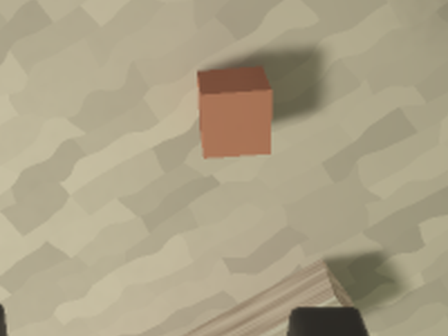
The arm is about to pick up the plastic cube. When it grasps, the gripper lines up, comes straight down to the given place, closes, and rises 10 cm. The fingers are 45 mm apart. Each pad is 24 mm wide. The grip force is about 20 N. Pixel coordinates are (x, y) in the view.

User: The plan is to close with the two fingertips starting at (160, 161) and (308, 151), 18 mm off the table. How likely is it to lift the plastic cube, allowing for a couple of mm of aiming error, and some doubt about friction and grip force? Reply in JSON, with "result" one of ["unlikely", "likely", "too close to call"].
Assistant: {"result": "too close to call"}
